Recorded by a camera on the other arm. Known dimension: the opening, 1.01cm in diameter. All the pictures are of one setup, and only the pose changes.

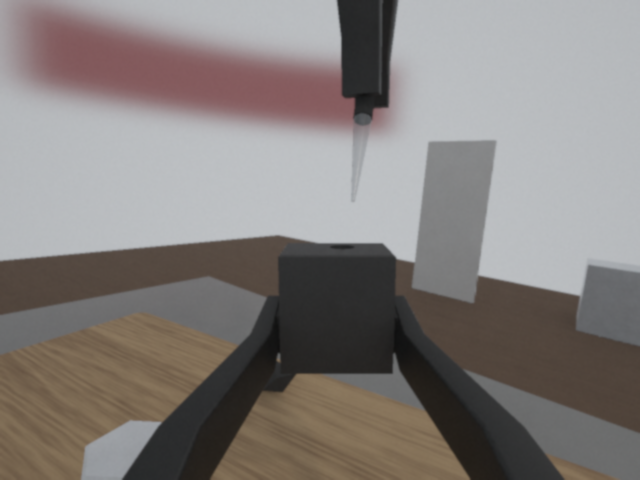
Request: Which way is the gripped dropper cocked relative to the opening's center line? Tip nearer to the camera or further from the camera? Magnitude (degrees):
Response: nearer, 34°
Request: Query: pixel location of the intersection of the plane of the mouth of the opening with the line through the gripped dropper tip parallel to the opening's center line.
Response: (352,245)
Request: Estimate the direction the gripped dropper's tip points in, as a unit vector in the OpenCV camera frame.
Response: [-0.13, 0.90, -0.42]

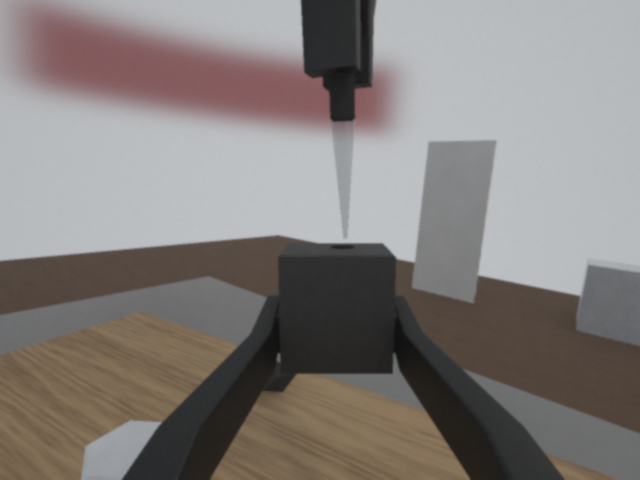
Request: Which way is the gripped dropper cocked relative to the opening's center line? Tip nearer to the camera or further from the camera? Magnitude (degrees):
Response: further, 8°
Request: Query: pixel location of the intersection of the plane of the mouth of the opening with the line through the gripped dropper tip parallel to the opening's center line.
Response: (345,248)
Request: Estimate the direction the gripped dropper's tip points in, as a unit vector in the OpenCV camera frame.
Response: [0.04, 0.96, 0.28]
